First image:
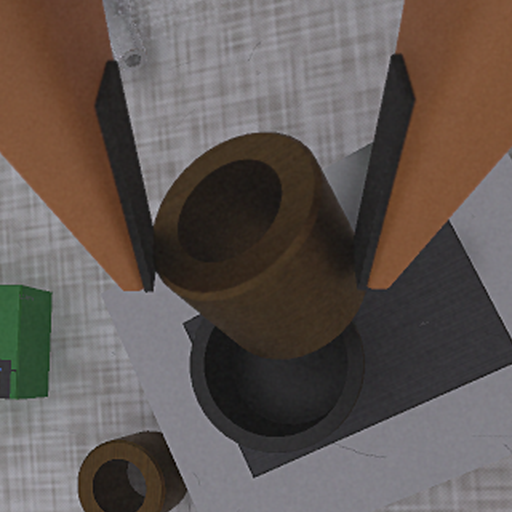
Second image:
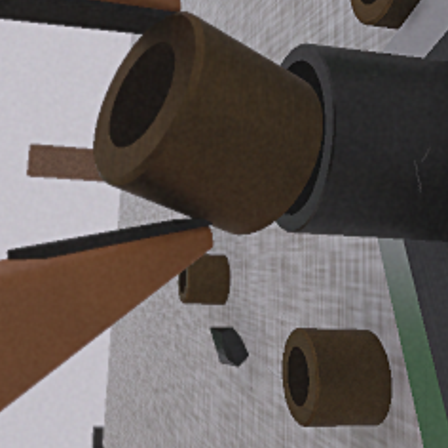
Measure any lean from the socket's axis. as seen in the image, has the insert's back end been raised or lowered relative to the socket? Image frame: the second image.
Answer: it's been raised.

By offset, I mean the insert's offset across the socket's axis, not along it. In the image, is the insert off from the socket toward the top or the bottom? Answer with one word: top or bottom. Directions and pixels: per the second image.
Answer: bottom

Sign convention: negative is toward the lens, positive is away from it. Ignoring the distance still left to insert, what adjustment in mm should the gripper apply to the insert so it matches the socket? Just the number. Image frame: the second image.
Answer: 16

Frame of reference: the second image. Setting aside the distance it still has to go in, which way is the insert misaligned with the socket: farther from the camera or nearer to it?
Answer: Nearer

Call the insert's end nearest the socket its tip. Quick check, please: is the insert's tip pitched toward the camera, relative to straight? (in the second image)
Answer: No
